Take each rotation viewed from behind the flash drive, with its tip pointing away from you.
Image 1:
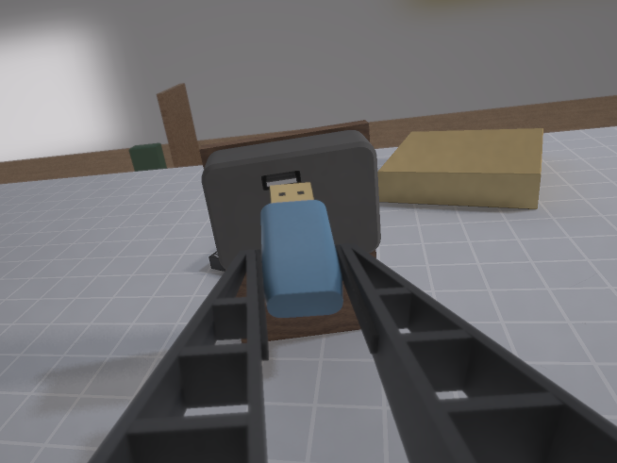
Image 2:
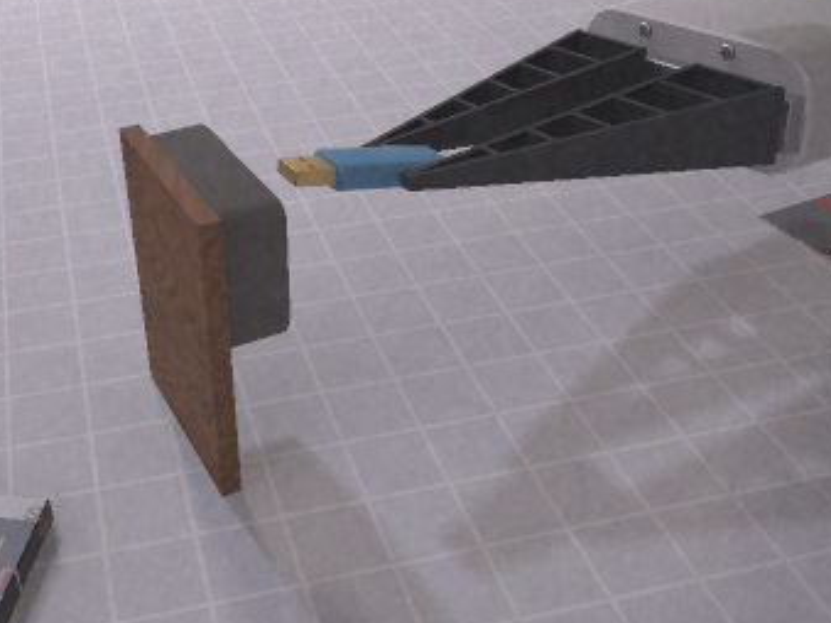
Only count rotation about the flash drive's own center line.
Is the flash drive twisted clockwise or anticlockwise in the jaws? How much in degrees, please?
Anticlockwise, 2°
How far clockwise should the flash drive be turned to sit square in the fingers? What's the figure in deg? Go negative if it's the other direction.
2
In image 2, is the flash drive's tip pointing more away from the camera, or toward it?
Toward
